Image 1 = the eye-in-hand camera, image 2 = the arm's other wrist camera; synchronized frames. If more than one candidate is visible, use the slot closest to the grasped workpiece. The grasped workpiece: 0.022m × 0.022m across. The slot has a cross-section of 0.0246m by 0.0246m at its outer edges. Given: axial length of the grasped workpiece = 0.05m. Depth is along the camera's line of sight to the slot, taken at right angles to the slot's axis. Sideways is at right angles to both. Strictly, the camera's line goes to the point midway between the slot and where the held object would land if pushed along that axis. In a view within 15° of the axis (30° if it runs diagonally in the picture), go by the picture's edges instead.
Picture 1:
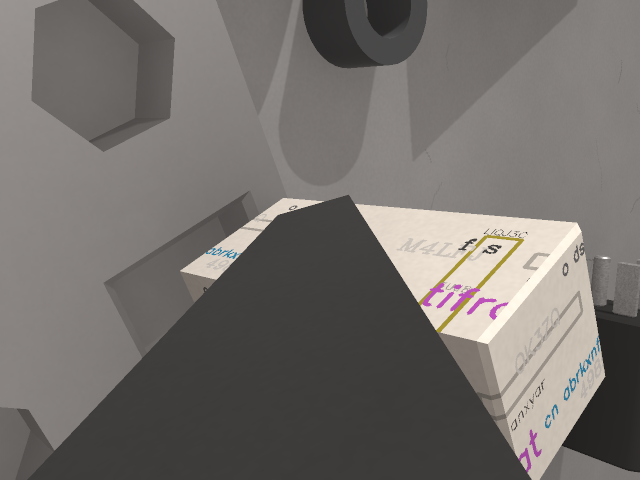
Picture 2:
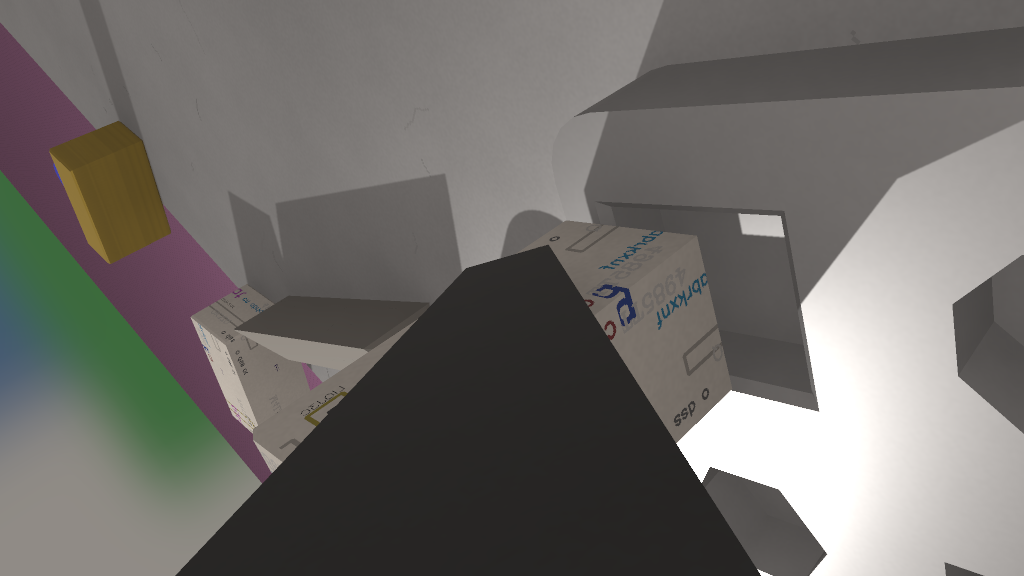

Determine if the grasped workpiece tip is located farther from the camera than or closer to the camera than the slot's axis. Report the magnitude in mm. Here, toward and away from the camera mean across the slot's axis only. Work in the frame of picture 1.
4.9 mm farther
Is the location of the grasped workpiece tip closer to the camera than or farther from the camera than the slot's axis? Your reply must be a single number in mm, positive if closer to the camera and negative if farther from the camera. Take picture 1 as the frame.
-4.9
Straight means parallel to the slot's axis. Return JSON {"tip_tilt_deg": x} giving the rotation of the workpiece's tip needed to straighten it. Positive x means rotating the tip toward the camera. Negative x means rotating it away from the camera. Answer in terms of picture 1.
{"tip_tilt_deg": -2}
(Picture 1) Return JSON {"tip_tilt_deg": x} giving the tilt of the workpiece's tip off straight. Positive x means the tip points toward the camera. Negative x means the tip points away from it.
{"tip_tilt_deg": 2}
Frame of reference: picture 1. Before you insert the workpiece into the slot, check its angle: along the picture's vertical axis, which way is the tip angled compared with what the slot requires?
Down
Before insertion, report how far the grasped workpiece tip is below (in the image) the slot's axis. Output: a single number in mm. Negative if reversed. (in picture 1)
-4.6
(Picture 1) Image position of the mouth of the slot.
(215, 308)
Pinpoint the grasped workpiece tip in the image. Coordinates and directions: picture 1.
(256, 291)
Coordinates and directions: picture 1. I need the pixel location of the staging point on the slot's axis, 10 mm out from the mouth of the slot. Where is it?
(253, 322)
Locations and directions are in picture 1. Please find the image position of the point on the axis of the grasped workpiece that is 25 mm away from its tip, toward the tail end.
(375, 319)
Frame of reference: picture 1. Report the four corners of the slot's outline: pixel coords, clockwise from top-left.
(116, 285), (246, 202), (295, 326), (183, 417)
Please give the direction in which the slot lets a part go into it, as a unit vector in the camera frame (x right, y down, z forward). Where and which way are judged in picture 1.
[-0.67, -0.12, 0.74]
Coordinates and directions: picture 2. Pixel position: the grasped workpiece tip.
(649, 299)
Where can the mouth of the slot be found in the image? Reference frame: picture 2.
(702, 302)
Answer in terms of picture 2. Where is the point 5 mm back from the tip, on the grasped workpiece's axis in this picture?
(625, 318)
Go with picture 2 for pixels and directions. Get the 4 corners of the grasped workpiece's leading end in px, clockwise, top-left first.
(574, 222), (696, 237), (729, 380), (611, 347)
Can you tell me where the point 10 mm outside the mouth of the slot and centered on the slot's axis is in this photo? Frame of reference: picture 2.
(657, 344)
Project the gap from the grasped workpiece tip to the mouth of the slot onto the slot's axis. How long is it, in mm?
2.1 mm
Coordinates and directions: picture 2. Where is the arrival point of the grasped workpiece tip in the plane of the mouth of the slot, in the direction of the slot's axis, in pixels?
(658, 291)
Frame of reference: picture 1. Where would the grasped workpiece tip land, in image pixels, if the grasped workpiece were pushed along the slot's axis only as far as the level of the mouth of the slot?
(248, 288)
